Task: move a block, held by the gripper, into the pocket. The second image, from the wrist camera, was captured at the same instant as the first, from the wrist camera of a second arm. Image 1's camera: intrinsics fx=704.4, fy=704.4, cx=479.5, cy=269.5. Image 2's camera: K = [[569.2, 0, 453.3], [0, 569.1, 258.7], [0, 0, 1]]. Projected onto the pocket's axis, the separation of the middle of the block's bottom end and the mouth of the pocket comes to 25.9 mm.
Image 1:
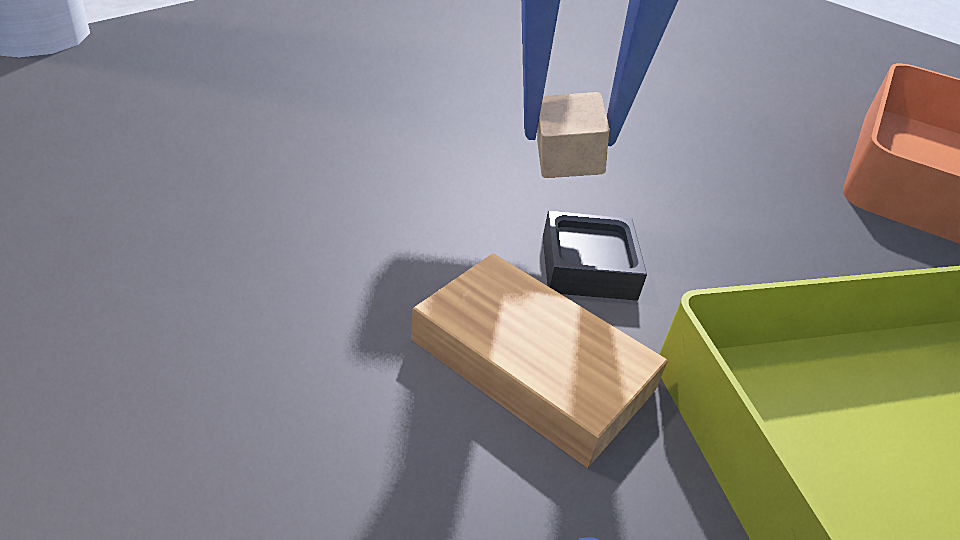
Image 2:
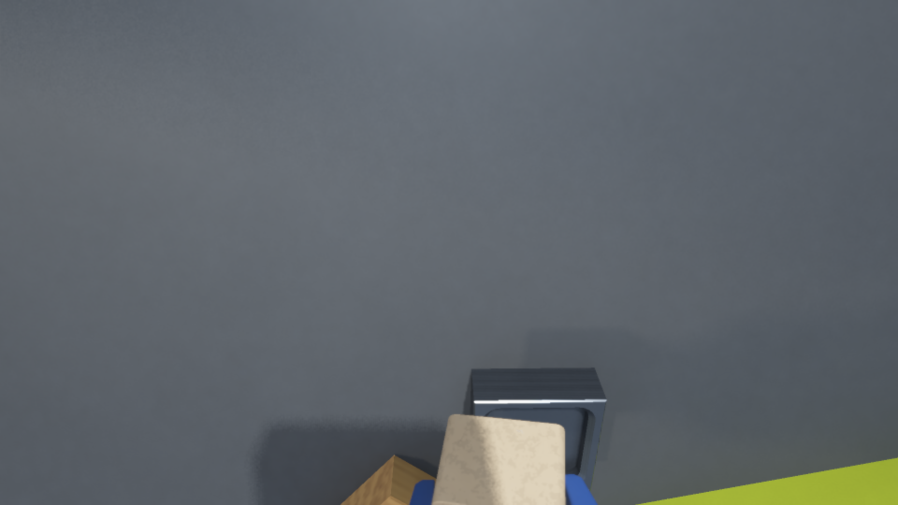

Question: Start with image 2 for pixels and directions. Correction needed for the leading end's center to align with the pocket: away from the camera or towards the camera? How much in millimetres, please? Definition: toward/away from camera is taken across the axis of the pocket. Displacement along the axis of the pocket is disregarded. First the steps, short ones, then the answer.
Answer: Image 2: leading end at (504, 454), pocket at (535, 449)
Image 1: leading end at (570, 155), pocket at (595, 240)
Let g be the gap along the axis, d the offset away from image 2's camera, and s the offset to the right in image 2
s ≈ -8.7 mm
In image 2 it looks -0.3 mm out along the axis: 0.74 g + 0.68 d + 0.02 s = -0.3
In image 1 it looks 33.5 mm out along the axis: 0.81 g - 0.53 d + 0.27 s = 33.5
Solving: g = 25.8 mm, d = -28.2 mm
Answer: 28.2 mm away
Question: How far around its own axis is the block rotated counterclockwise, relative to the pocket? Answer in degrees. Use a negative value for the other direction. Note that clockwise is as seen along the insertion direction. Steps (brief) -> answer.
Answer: Across its leading end, its midline runs from (450, 448) to (561, 460)
Matched to the pocket, that would run from (450, 446) to (560, 461)
So it's rolled about 2° counterclockwise
Answer: +2
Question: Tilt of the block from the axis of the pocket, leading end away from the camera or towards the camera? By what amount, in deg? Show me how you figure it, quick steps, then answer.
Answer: Leading end at (504, 454)
10 mm back along its center line: (501, 490)
If it were straight, that would be at (509, 486)
The difference has a component of 3.2 px away from the camera
At about 2.93 px/mm, that's 3.2 / 2.93 = 1.1 mm
Its back end leans asin(1.1 / 10) = 6° that way, so its leading end points towards the camera
Answer: 6° towards
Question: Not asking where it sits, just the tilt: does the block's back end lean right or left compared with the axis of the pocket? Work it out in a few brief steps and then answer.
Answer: Leading end at (504, 454)
10 mm back along its center line: (501, 490)
If it were straight, that would be at (509, 486)
The difference has a component of 8.4 px left
At about 4.24 px/mm, that's 8.4 / 4.24 = 2.0 mm
Its back end leans asin(2.0 / 10) = 12° that way, so its leading end points right
Answer: Left
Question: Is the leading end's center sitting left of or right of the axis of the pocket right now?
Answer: Left
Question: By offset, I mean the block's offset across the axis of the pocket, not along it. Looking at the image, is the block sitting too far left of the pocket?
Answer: Yes
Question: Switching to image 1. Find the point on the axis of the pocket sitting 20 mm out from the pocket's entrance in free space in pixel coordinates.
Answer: (605, 203)
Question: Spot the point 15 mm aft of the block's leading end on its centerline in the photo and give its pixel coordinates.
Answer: (571, 128)
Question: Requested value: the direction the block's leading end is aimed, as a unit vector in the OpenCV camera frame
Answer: [0.07, 0.66, 0.75]
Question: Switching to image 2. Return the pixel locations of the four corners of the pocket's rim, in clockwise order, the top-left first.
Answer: (487, 412), (591, 411), (579, 483), (484, 485)
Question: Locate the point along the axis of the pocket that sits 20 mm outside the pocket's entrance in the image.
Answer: (546, 504)
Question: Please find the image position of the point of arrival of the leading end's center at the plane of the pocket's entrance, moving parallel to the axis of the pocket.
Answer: (495, 385)
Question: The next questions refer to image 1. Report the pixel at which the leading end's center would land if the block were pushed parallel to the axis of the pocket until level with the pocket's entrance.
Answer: (559, 203)
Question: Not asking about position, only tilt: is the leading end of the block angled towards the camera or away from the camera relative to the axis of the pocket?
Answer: Away
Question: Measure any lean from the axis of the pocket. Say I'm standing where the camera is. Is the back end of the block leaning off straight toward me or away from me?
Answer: Toward
